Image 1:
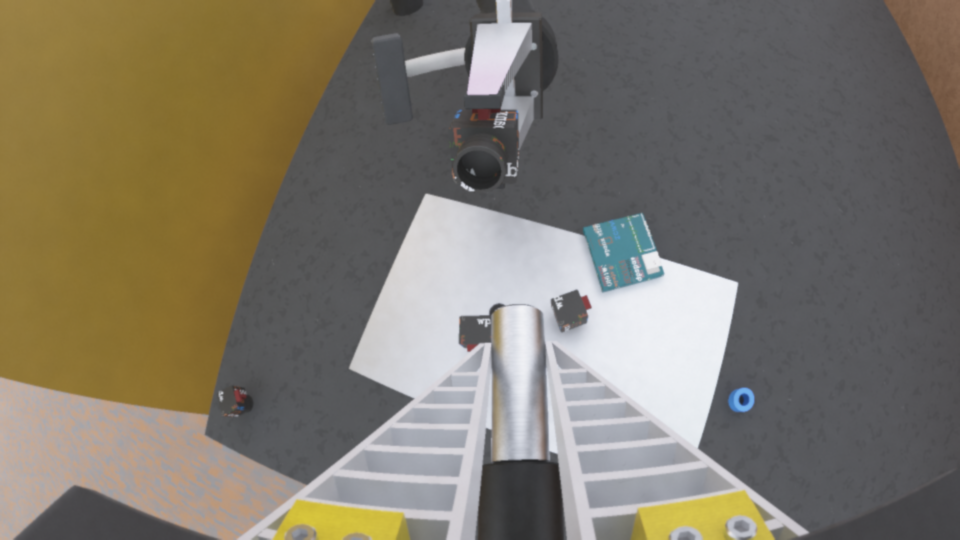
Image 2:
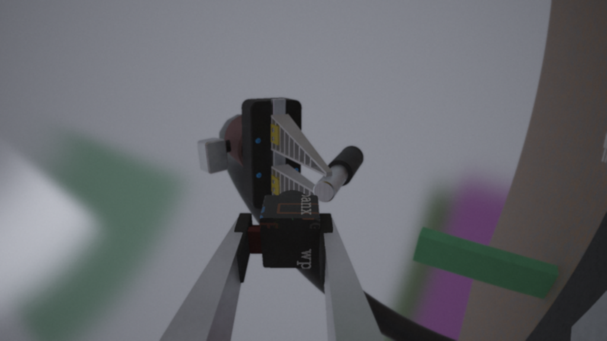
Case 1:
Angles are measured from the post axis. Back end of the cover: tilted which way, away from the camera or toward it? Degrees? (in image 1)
Away from the camera, 19°
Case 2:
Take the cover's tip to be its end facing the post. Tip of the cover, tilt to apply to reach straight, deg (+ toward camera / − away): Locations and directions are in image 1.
-19°
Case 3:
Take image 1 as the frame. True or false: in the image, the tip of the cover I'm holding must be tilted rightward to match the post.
True
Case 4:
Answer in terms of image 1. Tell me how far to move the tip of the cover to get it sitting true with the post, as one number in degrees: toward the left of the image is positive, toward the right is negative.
-6°
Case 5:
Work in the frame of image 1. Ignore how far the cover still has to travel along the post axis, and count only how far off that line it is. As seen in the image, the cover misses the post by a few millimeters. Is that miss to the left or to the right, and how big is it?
To the left, 12.6 mm
